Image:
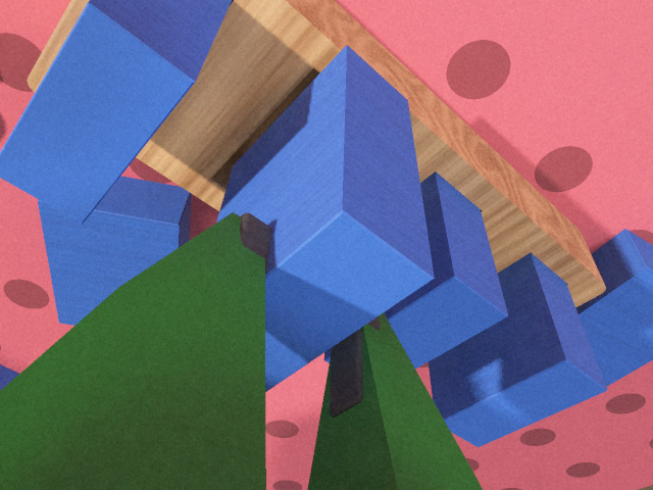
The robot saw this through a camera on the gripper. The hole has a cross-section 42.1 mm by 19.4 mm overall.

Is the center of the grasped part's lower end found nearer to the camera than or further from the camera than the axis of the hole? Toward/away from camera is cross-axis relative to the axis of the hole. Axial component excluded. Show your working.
Leading end at (316, 133), hole at (288, 150)
Gap along the axis ≈ 5.3 mm
Pushed straight in, it lands at (317, 122)
Its miss has a component of 31.6 px nearer to the camera
Scale that way ≈ 3.48 px/mm
Offset = 31.6 / 3.48 = 9.1 mm
Answer: nearer
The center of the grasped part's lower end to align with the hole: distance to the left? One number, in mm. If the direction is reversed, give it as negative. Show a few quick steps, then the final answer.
Leading end at (316, 133), hole at (288, 150)
Gap along the axis ≈ 5.3 mm
Pushed straight in, it lands at (317, 122)
Its miss has a component of 24.9 px to the right
Scale that way ≈ 4.03 px/mm
Offset = 24.9 / 4.03 = 6.2 mm
Answer: 6.2
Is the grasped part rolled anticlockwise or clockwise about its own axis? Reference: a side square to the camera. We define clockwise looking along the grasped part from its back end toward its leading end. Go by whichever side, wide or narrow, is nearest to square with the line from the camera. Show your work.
Across its leading end, its midline runs from (285, 109) to (345, 156)
Square to the camera, that would run from (276, 129) to (355, 138)
So it's rolled about 36° clockwise
Answer: clockwise
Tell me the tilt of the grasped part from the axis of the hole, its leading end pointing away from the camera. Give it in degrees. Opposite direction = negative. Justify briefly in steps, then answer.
If it were straight, the grasped part would be seen about 31° from end-on
It's seen about 30° from end-on
Its back end leans 31 - 30 = 1° nearer to the camera, so its leading end points further from the camera
Answer: 1
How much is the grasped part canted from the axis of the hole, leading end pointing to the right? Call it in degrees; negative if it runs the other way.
0
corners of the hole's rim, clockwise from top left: (313, 67), (374, 119), (268, 217), (210, 178)
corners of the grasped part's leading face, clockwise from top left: (346, 43), (407, 99), (291, 206), (233, 164)
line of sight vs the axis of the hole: 33 deg
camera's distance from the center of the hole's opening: 14.6 cm
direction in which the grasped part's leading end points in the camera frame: [0.04, -0.66, 0.75]
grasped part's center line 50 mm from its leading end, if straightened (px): (302, 287)
